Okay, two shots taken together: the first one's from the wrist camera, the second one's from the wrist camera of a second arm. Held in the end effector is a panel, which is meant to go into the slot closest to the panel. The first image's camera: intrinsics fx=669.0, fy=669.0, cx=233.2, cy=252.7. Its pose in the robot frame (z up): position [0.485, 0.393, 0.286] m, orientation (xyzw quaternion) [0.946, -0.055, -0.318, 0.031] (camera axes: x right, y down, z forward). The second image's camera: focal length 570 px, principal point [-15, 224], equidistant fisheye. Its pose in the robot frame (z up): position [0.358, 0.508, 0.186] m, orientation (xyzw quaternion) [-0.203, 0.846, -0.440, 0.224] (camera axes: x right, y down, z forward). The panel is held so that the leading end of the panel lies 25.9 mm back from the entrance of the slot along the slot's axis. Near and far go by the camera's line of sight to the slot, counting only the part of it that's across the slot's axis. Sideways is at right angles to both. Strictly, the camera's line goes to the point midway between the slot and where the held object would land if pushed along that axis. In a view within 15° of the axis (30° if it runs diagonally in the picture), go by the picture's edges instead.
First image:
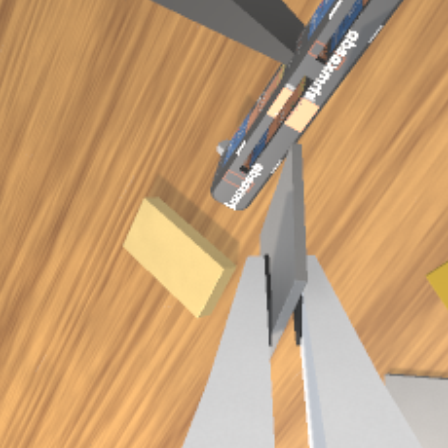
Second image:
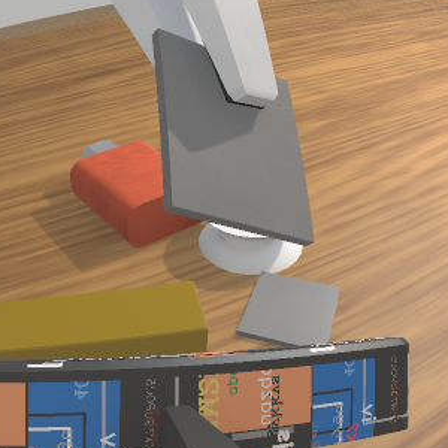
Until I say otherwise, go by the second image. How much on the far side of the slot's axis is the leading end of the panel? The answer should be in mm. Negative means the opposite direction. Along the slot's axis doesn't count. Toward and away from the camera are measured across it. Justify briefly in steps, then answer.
The second image: leading end at [246, 228], slot at [255, 351]
The first image: leading end at [279, 193], slot at [274, 128]
Let g be the gap along the axis, d the offset away from the second image's camera, and s the offset to the right in the second image
s ≈ -0.6 mm
In the second image it looks 26.2 mm out along the axis: 1.0 g + 0.05 d = 26.2
In the first image it looks 5.6 mm across the axis (right is positive): 0.69 d - 0.73 s = 5.6
Solving: g = 25.8 mm, d = 7.5 mm
=> +7.5
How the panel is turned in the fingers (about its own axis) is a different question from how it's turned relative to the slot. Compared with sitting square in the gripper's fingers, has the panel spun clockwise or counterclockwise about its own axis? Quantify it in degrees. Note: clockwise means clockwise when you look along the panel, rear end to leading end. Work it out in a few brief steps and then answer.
Across its leading end, its midline runs from [168, 209] to [310, 244]
Square in the fingers, that would run from [183, 201] to [295, 250]
So it's rolled about 12° clockwise
=> clockwise, 12°
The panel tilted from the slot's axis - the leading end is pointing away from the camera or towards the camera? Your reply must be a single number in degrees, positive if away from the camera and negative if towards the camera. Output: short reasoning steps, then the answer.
If it were straight, the panel would be seen about 99° from end-on
It's seen about 111° from end-on
Its rear end leans 111 - 99 = 12° away from the camera, so its leading end points towards the camera
=> -12
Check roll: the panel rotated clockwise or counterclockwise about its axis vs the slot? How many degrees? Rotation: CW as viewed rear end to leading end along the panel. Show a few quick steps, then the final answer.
Across its leading end, its midline runs from [168, 209] to [310, 244]
Matched to the slot, that would run from [155, 220] to [326, 236]
So it's rolled about 17° counterclockwise
=> counterclockwise, 17°
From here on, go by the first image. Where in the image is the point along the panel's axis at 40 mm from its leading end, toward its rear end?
[280, 306]
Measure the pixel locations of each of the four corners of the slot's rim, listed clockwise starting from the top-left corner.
[304, 75], [314, 80], [247, 174], [238, 169]
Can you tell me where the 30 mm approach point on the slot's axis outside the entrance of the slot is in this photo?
[261, 184]
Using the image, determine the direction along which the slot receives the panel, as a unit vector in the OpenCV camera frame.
[0.16, -0.68, 0.71]
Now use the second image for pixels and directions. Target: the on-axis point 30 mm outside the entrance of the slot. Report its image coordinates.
[247, 202]
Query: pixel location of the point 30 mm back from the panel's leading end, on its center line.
[233, 110]
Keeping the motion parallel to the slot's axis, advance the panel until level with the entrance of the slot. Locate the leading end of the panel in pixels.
[252, 349]
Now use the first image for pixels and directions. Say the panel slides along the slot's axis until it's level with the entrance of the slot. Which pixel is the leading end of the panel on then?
[287, 144]
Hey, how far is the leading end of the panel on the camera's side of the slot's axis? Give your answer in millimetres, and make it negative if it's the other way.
-5.1
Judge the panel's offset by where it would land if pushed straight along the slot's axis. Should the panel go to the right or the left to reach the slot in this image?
The left
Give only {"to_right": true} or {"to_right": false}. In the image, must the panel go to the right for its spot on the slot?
{"to_right": false}
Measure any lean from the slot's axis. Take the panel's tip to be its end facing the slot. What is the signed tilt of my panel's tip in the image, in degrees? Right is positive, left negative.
-8°
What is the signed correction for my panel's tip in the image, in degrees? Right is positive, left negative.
8°
